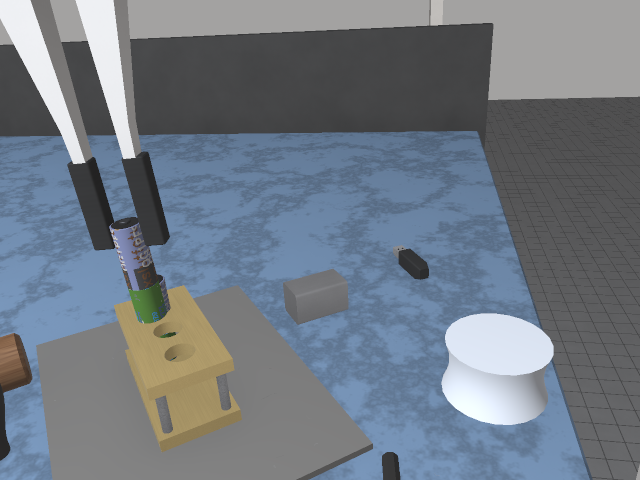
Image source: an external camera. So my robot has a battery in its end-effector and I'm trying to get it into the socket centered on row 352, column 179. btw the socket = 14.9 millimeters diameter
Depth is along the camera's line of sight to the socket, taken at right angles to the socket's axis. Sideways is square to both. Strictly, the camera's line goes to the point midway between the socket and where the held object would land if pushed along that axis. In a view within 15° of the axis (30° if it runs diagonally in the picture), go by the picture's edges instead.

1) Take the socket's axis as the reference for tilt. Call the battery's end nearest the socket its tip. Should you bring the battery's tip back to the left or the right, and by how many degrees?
The left, 3°
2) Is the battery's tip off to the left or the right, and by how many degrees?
The right, 3°
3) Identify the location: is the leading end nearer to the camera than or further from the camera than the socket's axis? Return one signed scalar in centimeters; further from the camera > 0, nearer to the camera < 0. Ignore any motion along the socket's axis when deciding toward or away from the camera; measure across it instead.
+1.18
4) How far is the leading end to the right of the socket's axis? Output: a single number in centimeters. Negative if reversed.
-0.90
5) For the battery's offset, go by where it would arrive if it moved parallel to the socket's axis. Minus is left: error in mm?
-9.0 mm
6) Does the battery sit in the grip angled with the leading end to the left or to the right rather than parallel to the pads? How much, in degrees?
0°
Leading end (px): (152, 315)
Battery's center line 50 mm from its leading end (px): (125, 222)
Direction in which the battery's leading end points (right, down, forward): [0.12, 0.90, 0.42]
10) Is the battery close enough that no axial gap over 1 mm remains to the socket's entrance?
No
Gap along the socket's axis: 1.68 cm
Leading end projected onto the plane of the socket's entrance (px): (158, 344)
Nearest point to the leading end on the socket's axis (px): (174, 323)
